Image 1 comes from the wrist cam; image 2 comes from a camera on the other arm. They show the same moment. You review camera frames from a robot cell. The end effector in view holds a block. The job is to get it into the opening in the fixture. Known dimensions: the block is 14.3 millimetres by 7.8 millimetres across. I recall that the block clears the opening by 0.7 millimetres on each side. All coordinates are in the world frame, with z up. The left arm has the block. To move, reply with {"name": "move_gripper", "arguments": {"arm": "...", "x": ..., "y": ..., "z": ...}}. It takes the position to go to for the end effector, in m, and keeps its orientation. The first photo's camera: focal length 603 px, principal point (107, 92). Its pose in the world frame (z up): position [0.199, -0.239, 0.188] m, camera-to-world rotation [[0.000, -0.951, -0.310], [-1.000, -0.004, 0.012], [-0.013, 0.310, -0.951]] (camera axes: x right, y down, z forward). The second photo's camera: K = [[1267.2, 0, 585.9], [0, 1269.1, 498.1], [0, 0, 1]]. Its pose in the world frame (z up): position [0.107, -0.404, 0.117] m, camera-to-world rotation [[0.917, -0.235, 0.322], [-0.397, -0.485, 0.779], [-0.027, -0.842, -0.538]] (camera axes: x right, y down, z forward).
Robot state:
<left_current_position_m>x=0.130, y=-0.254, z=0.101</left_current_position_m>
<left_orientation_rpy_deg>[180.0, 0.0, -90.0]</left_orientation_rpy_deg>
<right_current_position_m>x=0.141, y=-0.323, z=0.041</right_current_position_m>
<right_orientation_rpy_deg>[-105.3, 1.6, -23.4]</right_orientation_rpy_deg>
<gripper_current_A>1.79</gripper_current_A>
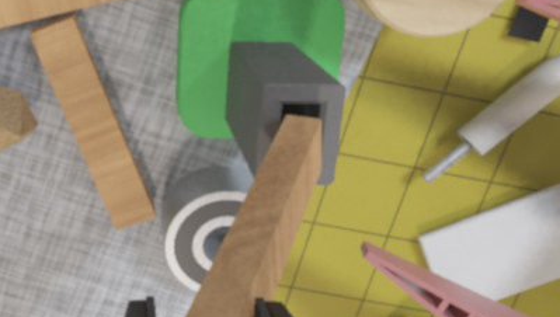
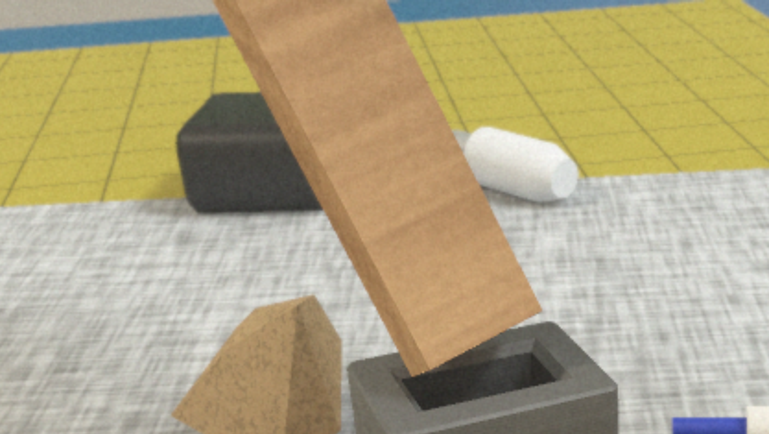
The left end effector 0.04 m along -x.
{"name": "move_gripper", "arguments": {"arm": "left", "x": 0.090, "y": -0.254, "z": 0.101}}
